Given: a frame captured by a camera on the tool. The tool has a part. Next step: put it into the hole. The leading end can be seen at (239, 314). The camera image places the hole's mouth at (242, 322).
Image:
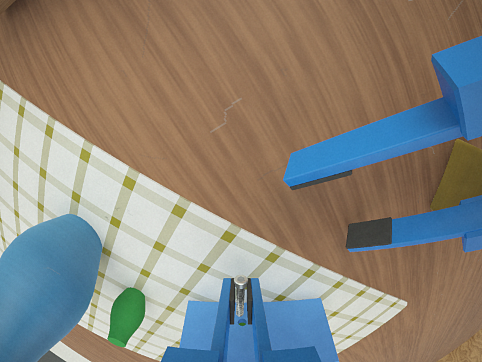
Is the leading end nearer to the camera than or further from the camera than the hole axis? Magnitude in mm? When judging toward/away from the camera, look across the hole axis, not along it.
further, 0.7 mm

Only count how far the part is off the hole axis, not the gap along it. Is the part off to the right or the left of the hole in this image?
The left

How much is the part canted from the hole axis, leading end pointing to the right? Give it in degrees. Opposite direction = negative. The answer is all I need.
-1

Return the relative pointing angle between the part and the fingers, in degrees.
66°

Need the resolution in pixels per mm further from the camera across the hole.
1.4

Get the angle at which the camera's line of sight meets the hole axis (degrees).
30°

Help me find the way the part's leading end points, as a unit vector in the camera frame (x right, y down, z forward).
[-0.02, 0.91, 0.41]

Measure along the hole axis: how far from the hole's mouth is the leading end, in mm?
8.2 mm

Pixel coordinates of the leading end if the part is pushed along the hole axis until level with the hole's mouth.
(239, 321)
